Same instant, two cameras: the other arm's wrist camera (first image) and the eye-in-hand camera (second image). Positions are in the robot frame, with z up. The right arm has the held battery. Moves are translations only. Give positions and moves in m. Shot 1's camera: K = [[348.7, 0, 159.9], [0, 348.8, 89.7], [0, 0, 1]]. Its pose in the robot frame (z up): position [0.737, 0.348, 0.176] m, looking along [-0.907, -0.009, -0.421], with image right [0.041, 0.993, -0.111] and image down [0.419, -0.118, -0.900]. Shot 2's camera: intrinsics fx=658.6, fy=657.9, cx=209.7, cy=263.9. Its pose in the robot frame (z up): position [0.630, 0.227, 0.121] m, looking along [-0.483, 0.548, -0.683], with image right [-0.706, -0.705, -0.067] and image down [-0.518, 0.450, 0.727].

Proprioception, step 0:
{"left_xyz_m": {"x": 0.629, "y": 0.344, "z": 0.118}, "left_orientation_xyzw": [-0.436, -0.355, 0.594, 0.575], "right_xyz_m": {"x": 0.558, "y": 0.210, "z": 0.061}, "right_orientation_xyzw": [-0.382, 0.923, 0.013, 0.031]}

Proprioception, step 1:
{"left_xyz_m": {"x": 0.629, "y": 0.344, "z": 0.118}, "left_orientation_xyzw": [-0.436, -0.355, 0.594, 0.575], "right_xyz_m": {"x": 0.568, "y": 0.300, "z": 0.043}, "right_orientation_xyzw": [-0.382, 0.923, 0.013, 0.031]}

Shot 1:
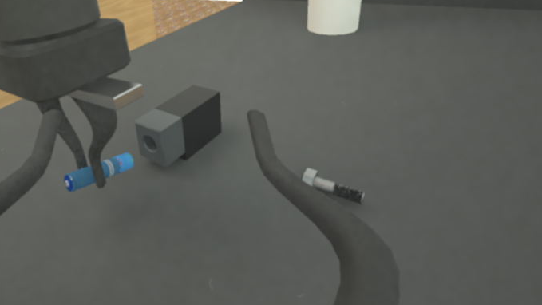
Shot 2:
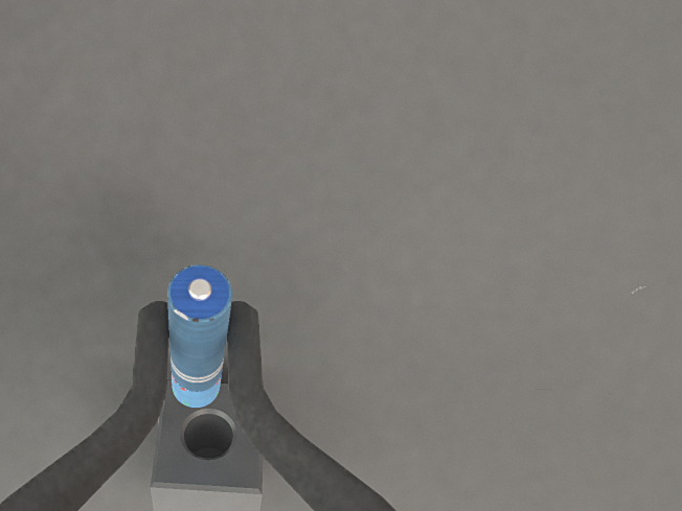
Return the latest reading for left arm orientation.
[-0.436, -0.355, 0.594, 0.575]

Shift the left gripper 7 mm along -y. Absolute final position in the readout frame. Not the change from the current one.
{"x": 0.629, "y": 0.337, "z": 0.118}
